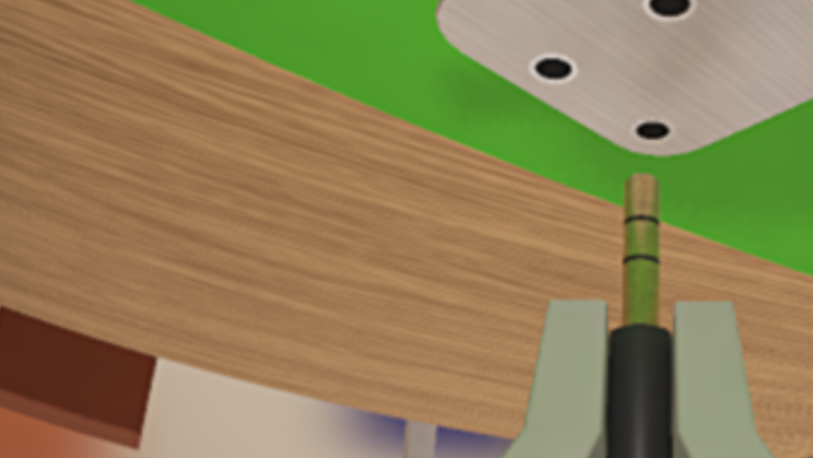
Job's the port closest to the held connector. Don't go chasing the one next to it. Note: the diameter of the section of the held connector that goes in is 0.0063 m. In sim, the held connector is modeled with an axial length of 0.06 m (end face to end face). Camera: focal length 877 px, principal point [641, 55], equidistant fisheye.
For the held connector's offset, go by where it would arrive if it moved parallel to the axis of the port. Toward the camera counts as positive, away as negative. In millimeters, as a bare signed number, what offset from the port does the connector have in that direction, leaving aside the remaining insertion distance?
2

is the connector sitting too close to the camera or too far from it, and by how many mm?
too close to the camera, 2 mm

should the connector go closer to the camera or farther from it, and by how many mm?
farther from the camera, 2 mm

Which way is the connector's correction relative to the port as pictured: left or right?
Right

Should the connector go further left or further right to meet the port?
right
